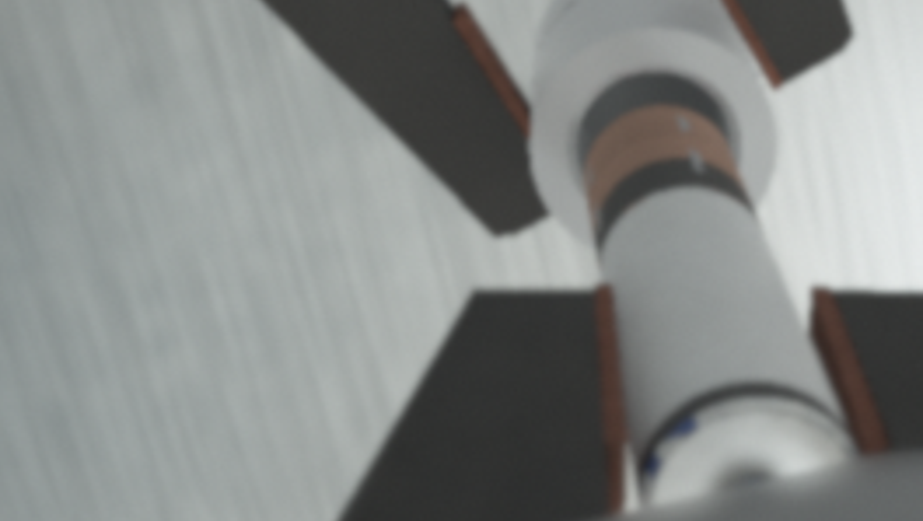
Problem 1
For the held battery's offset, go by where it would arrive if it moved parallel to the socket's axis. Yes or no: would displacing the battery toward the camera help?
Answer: Yes
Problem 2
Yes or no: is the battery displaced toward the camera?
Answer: No
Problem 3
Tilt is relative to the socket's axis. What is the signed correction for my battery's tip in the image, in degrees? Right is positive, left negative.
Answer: 2°
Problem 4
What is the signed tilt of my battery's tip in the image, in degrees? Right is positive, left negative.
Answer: -2°
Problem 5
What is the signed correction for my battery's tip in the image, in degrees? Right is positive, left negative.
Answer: 2°
